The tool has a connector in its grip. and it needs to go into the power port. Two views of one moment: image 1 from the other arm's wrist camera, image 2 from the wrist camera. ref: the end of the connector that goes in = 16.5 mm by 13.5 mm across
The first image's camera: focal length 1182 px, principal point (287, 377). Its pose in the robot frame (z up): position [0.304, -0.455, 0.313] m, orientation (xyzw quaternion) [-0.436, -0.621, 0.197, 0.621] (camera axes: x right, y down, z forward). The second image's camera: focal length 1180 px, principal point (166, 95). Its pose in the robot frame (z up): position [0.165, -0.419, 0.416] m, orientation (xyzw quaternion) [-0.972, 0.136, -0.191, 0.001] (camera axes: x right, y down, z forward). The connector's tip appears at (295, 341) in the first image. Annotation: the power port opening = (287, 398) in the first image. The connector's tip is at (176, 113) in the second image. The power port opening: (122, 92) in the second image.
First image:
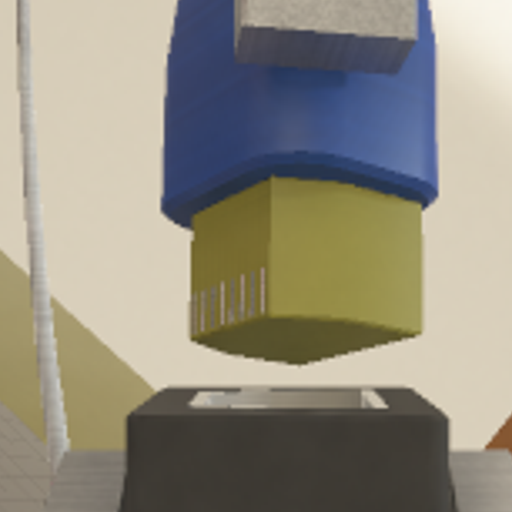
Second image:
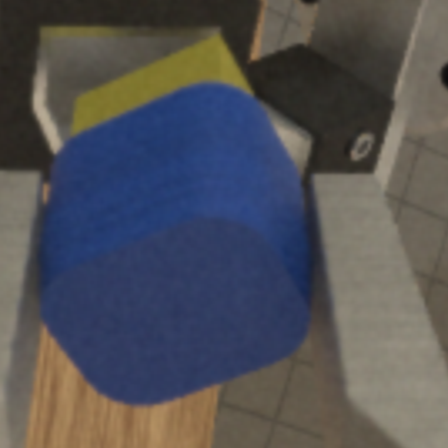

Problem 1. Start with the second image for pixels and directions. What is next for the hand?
Swing the connector's back end 13° to the right and 7° further from the camera, pivoting on its tip. Twist it 36° clockwise, as seen from its back end. Move the connector 4 mm to the left and 1 mm nearer to the camera. Then push it straight in.
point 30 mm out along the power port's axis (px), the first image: (287, 48)
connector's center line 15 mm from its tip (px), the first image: (296, 169)
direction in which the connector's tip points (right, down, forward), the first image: [-0.01, 0.98, -0.19]
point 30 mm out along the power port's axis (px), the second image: (194, 282)
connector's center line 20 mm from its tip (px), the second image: (175, 234)
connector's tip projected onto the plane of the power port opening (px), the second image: (164, 86)
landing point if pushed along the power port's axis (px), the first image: (295, 403)
